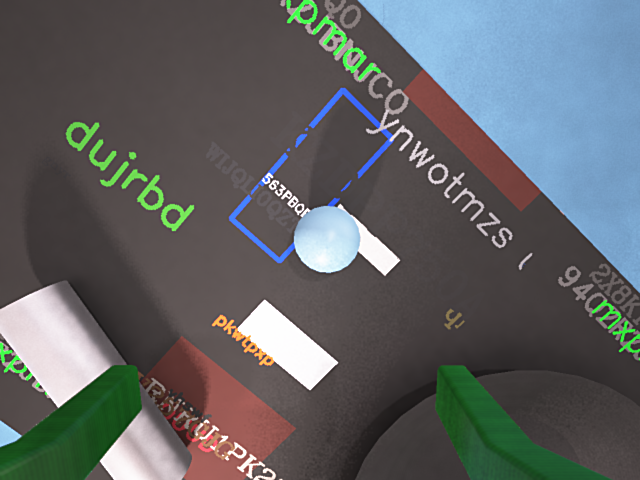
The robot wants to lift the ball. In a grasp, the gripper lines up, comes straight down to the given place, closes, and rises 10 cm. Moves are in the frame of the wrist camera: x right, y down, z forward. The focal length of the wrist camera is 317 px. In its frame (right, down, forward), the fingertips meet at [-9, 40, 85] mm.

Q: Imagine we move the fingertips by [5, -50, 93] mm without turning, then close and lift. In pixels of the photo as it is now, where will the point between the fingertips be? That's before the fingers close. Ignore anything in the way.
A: [313, 223]

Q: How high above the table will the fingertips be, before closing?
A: 11 mm

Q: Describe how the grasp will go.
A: It's held firmly, and lifts cleanly.

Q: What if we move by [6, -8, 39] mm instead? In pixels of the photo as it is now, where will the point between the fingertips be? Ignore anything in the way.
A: [313, 322]

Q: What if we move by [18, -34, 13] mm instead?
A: [351, 260]

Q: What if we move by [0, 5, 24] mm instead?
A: [294, 371]

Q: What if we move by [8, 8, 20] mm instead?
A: [317, 385]
